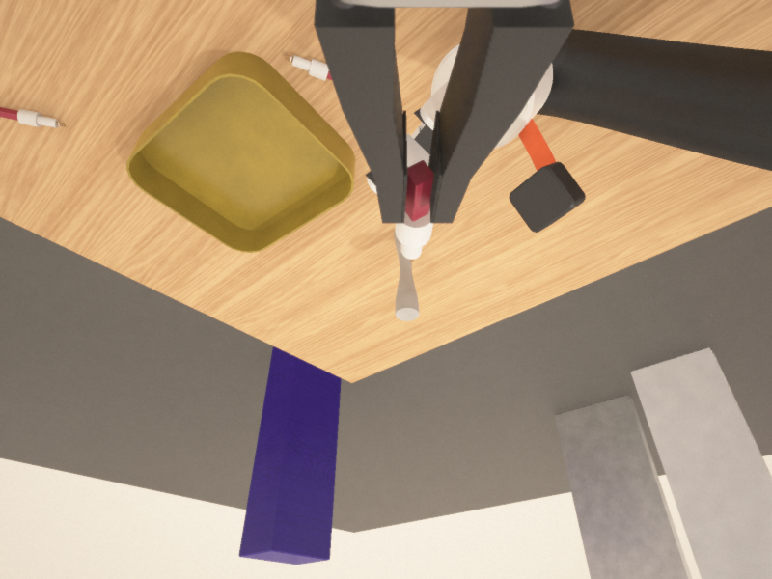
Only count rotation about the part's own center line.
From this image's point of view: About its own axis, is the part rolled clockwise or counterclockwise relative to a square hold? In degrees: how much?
31° counterclockwise
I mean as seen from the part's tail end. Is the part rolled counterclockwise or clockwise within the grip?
counterclockwise
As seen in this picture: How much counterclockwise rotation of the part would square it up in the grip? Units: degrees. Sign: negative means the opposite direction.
-31
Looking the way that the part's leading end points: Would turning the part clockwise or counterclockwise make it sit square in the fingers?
clockwise
